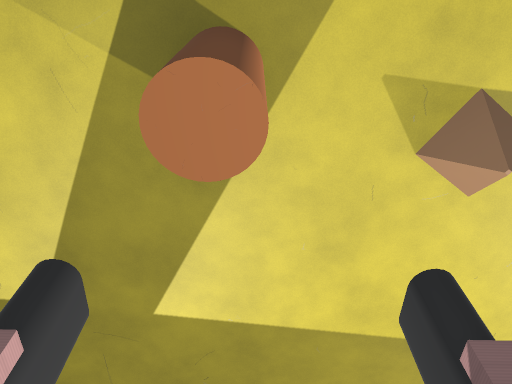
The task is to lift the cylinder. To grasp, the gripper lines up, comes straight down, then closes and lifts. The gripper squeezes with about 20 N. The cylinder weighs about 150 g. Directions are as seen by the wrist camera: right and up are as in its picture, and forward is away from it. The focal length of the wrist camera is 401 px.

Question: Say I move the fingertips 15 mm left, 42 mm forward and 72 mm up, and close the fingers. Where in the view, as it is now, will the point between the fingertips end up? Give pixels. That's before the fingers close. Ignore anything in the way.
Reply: [204, 52]

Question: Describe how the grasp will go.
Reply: It slips out as the fingers close.

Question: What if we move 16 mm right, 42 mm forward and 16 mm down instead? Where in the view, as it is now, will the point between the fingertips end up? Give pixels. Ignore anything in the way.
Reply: [296, 309]

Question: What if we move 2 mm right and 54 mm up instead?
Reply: [253, 69]

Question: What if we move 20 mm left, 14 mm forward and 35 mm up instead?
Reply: [172, 155]

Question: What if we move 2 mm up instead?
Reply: [245, 284]

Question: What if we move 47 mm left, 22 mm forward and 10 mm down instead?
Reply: [89, 307]

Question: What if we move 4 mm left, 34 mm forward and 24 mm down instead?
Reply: [237, 342]

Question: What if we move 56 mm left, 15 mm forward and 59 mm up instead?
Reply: [43, 67]
